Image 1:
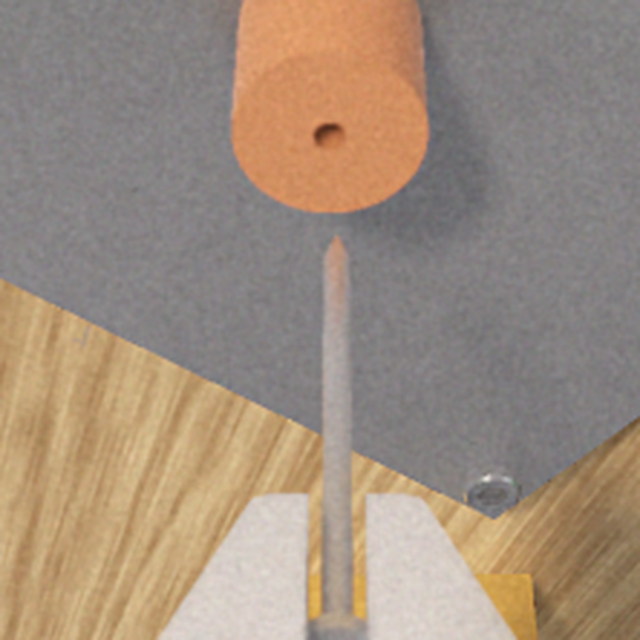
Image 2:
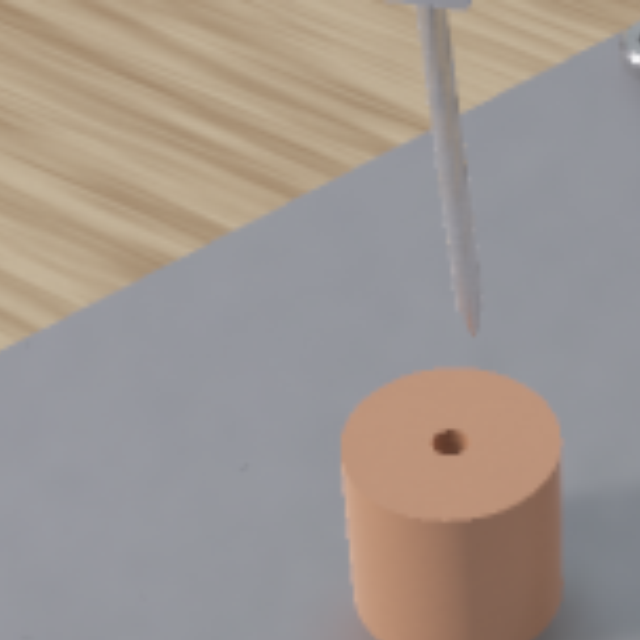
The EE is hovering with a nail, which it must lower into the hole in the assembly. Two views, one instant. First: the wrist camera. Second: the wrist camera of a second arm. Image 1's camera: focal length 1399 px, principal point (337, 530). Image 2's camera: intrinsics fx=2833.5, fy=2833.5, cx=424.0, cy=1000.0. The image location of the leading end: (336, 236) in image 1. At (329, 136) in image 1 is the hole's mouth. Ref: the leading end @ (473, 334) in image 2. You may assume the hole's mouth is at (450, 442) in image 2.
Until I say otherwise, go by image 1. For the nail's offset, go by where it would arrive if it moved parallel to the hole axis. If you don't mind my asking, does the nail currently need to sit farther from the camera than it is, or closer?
closer

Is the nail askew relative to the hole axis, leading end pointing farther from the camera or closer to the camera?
Farther

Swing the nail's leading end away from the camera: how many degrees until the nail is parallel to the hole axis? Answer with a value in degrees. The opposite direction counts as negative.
-4
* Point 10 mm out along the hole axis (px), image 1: (329, 221)
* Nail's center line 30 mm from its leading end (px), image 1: (337, 538)
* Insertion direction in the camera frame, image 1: [0.00, -0.80, 0.60]
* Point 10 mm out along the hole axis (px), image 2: (444, 329)
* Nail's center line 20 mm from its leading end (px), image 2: (439, 75)
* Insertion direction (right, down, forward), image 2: [0.05, 0.59, 0.81]
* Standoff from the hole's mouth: 9.5 mm
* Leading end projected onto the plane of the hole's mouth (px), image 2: (478, 441)
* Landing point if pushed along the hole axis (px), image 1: (336, 155)

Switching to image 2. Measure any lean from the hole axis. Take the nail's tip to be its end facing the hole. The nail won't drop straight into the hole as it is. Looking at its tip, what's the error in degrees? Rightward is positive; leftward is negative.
+4°
